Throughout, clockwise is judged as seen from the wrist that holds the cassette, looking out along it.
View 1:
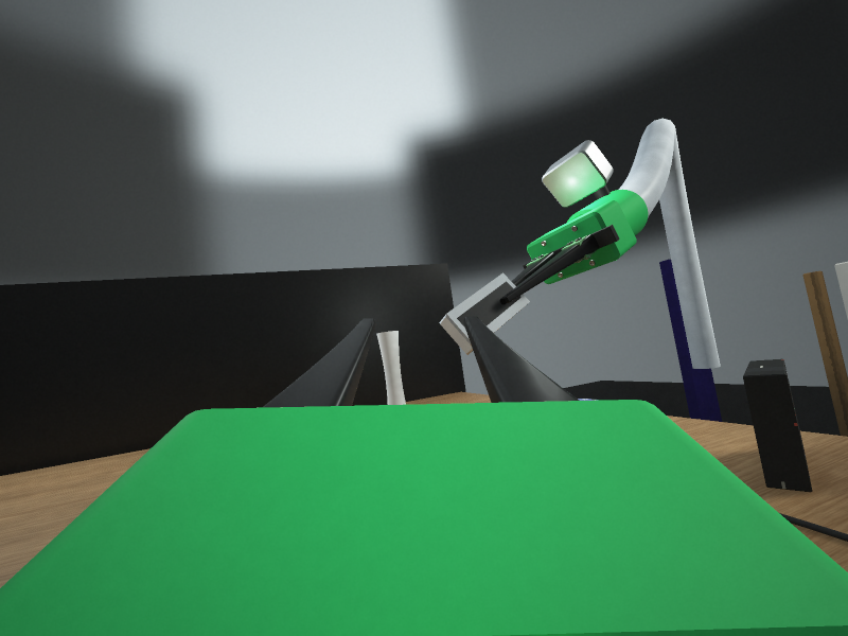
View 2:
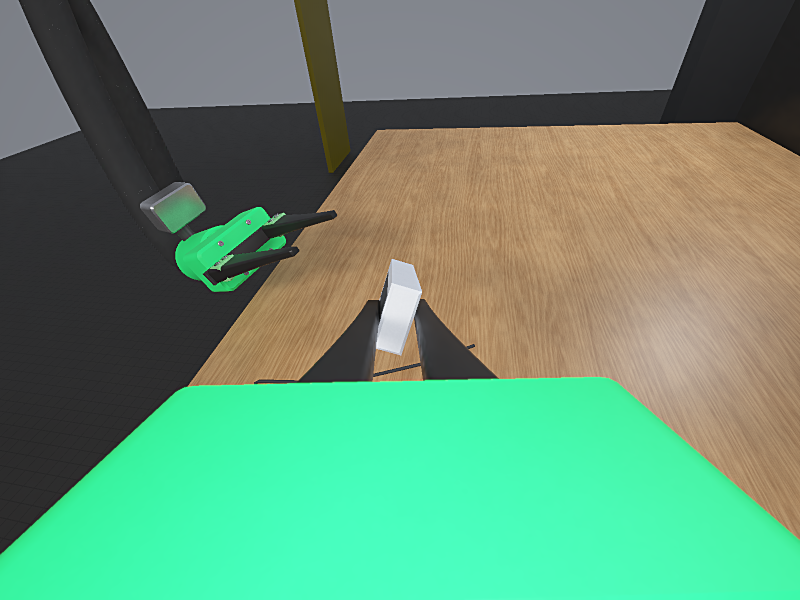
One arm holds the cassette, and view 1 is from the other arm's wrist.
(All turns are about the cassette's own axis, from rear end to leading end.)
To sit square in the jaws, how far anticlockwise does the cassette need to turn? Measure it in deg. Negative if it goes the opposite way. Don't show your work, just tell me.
18
